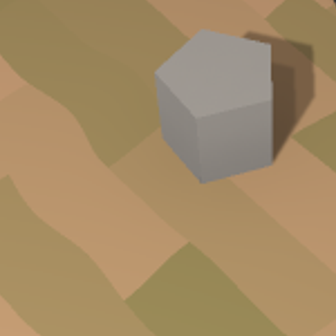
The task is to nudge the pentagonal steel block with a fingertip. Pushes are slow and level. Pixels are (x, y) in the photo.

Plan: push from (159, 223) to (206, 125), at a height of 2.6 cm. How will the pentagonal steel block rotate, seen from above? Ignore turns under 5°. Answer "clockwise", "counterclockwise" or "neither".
neither
